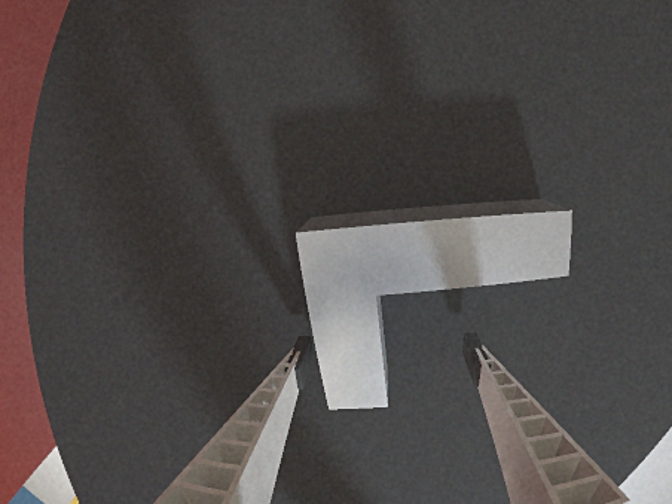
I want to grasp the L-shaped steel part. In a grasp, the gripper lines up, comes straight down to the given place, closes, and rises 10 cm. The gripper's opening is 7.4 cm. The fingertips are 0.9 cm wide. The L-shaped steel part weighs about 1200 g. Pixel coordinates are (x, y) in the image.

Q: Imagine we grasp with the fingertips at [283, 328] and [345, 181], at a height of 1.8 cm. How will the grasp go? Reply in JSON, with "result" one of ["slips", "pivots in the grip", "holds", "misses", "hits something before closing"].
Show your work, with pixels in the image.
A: Way in: clear.
The fingers overlap it by 1.3 cm from their tips.
They meet a corner or a slope.
That's too steep for friction to hold.
Answer: {"result": "slips"}
